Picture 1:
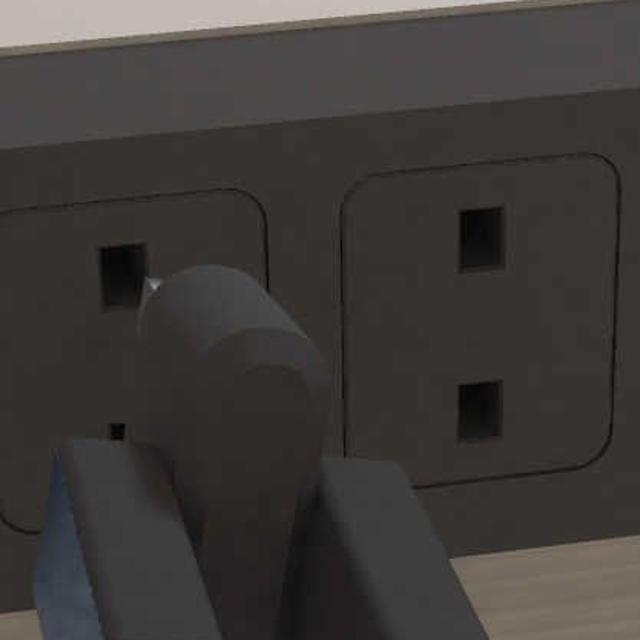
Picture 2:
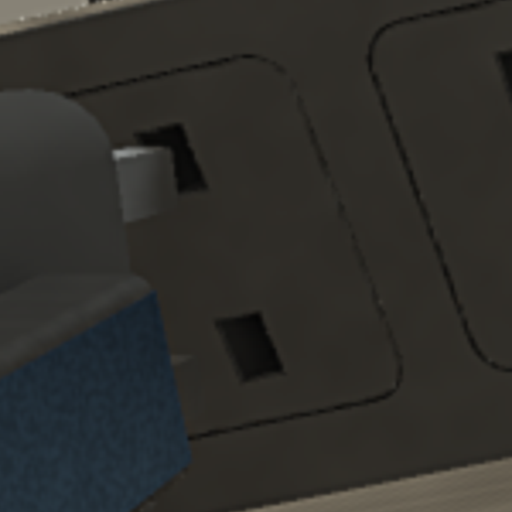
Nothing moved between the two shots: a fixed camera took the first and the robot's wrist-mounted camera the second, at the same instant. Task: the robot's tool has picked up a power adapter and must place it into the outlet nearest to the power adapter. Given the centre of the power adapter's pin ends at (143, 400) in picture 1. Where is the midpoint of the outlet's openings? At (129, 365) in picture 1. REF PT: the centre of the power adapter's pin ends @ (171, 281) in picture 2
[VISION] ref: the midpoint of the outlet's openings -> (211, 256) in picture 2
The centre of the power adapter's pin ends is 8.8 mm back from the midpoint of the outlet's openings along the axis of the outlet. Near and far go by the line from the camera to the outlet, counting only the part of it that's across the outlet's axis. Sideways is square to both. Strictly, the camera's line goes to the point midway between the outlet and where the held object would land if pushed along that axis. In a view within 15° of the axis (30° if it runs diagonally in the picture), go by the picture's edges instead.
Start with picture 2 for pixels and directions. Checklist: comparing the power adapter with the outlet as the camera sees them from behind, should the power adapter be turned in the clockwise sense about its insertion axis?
No
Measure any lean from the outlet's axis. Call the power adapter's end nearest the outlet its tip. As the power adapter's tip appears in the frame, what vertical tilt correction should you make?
Tip tilted up
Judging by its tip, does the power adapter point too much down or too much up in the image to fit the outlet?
down
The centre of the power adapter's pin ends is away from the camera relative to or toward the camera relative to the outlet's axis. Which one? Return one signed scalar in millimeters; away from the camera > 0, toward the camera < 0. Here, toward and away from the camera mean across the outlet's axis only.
-0.3
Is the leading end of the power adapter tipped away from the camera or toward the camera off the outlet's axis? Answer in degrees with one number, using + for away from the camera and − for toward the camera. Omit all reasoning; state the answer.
6
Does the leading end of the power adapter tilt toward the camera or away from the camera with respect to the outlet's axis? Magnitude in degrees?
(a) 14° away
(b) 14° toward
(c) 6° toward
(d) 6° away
d
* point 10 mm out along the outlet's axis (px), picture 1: (142, 405)
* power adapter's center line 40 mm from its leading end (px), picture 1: (235, 538)
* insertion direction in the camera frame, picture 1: [-0.18, -0.42, 0.89]
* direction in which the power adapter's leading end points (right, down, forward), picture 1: [-0.25, -0.30, 0.92]
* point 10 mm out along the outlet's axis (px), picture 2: (161, 285)
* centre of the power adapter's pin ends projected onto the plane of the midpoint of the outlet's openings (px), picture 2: (214, 256)
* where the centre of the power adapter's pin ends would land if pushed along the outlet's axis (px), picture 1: (132, 365)
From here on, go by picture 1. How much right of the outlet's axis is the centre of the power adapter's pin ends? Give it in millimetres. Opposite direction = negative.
0.3
